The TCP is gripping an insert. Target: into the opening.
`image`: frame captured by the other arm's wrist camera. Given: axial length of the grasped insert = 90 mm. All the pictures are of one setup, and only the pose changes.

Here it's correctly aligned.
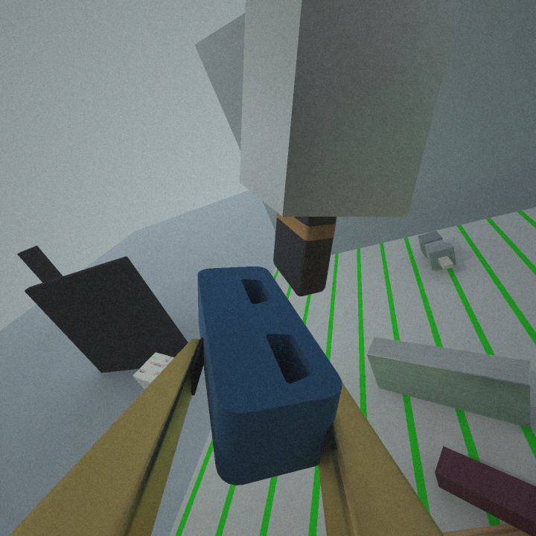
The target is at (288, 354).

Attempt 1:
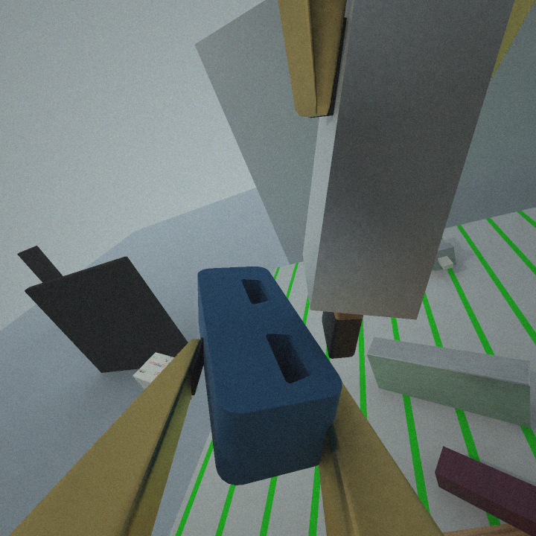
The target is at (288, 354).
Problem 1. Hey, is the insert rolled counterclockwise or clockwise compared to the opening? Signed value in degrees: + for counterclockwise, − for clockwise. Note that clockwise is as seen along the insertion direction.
-19
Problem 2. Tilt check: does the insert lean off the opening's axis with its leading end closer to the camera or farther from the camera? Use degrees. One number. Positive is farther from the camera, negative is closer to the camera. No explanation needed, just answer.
0
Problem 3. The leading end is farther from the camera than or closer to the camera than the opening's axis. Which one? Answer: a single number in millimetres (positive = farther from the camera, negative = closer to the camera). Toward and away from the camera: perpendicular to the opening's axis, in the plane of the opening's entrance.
12.4
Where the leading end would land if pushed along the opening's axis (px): (336, 339)

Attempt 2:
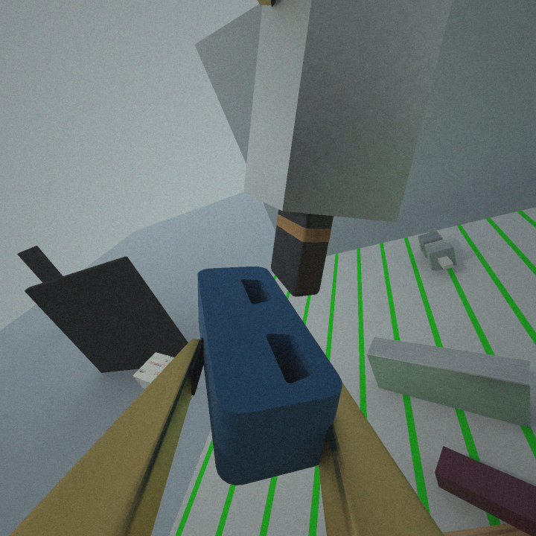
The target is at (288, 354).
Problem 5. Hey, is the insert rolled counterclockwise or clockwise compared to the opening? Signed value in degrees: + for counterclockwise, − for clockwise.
-1
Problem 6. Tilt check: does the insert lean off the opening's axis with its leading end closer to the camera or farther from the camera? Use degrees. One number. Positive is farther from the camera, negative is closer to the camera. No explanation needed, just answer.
-6
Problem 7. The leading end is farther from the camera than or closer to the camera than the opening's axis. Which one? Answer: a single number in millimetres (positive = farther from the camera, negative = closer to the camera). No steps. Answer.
2.4
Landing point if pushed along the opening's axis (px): (286, 348)

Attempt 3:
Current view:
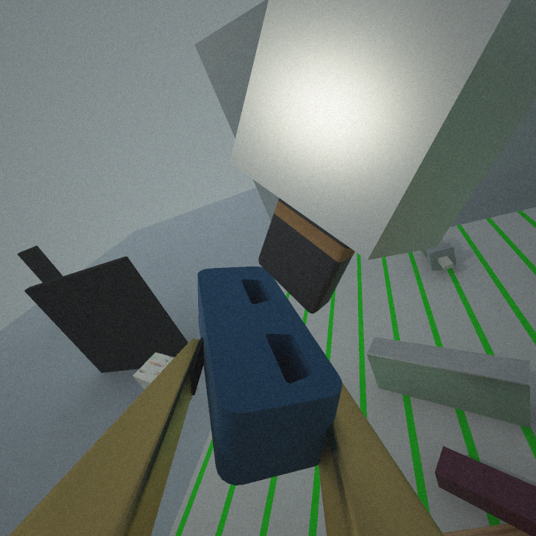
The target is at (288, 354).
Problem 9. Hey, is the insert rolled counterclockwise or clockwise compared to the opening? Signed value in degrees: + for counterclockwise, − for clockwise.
24
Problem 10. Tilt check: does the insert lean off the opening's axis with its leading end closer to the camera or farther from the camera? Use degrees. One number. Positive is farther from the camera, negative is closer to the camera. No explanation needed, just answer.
6
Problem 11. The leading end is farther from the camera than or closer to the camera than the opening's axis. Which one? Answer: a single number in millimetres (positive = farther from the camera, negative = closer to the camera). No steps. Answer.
-6.9
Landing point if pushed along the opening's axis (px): (283, 370)

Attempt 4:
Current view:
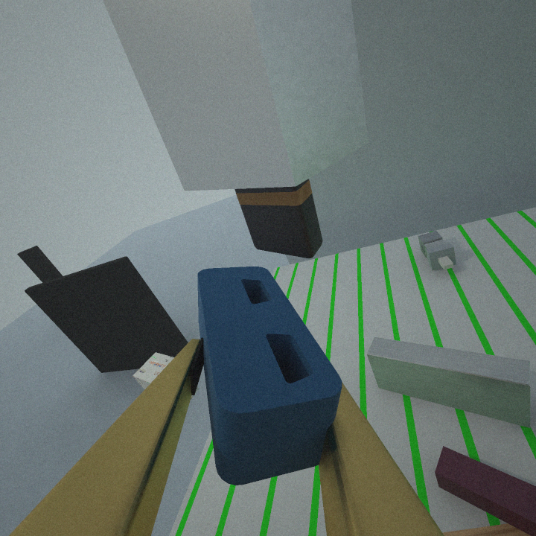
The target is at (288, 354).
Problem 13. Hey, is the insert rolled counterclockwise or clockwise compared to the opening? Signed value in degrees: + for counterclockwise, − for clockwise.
29
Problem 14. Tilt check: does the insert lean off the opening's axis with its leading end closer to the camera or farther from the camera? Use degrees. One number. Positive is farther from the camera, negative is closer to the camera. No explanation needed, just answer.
8
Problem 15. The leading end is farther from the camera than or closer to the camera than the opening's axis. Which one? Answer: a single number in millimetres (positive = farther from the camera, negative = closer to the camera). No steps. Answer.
4.5
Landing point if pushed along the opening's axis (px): (279, 343)

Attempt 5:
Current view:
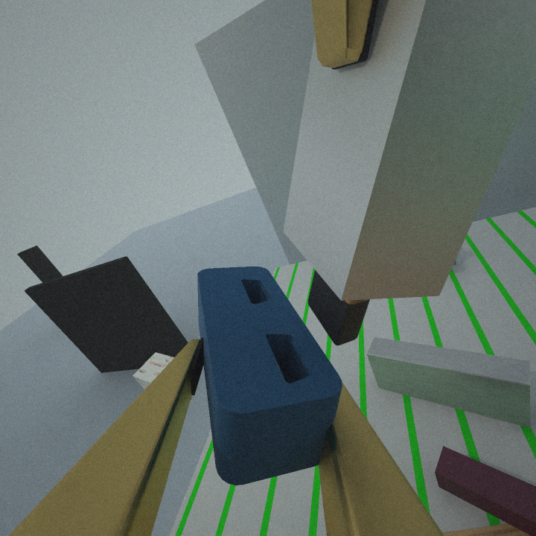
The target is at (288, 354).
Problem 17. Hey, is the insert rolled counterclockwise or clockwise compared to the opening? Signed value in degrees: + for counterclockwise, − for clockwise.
0
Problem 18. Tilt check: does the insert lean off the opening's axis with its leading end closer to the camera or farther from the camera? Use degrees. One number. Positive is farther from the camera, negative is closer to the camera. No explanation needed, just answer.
3
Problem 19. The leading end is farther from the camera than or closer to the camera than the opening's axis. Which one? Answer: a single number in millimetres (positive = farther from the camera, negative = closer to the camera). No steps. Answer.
7.4
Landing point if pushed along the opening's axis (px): (327, 346)

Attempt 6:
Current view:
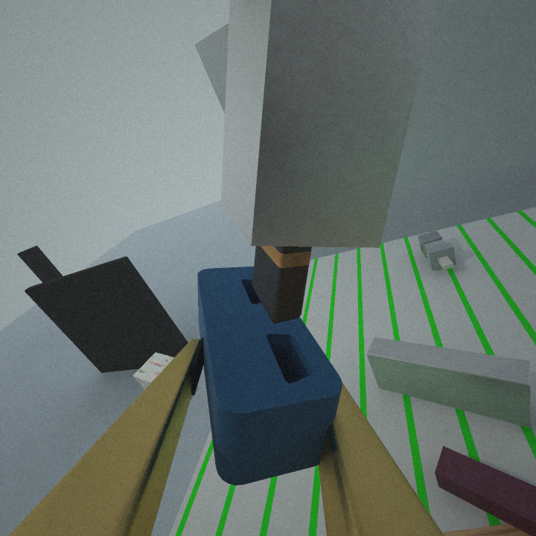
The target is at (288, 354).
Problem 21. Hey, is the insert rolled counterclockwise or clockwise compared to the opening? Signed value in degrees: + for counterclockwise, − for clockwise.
0
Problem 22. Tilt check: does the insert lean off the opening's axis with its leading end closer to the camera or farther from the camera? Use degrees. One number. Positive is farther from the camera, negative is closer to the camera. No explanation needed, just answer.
-3
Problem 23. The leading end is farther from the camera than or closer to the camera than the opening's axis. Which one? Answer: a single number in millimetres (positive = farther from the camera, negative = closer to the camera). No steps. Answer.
-3.9
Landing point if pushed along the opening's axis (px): (270, 361)

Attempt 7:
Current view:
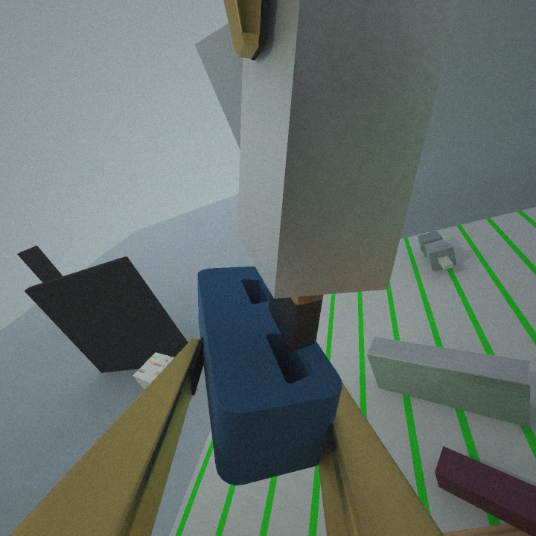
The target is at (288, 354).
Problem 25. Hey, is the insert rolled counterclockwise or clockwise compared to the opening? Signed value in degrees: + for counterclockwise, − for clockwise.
0
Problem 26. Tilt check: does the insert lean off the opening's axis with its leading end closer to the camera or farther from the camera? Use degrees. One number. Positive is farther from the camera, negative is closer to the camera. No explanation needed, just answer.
0
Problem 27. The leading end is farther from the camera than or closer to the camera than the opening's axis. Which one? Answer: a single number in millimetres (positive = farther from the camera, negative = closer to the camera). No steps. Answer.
0.2
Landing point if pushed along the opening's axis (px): (288, 354)
